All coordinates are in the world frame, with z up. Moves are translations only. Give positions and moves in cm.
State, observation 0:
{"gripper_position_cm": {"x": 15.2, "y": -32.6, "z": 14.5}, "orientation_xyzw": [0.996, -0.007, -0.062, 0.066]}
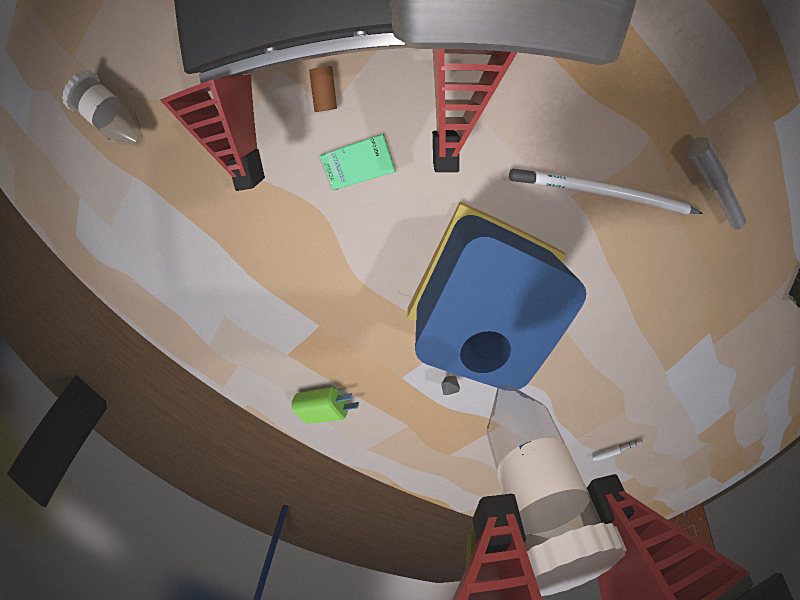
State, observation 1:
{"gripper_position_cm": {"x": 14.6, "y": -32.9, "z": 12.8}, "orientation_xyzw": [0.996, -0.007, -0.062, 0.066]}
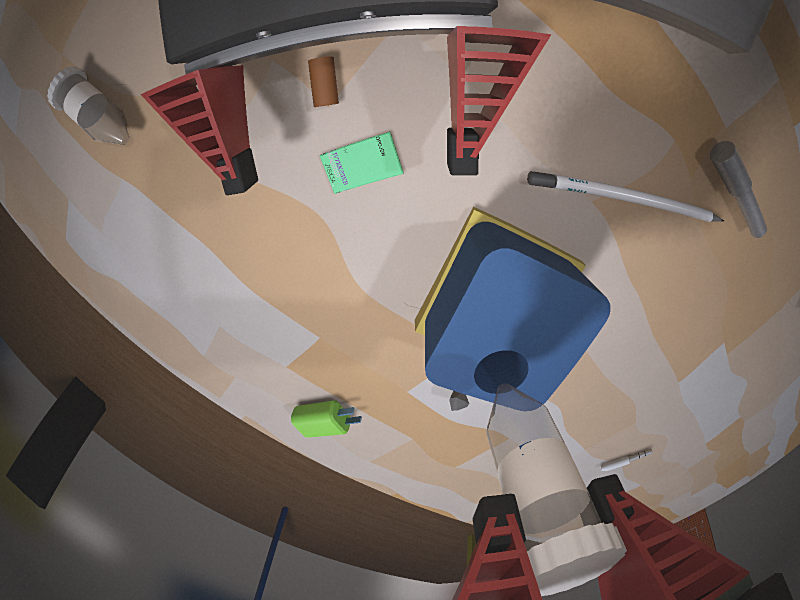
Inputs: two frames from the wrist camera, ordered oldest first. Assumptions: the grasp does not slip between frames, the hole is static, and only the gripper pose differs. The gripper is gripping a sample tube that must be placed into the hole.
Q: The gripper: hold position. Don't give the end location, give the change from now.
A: {"x": 0.0, "y": 0.0, "z": 0.0}

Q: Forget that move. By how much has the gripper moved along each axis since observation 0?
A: {"x": -0.6, "y": -0.3, "z": -1.7}
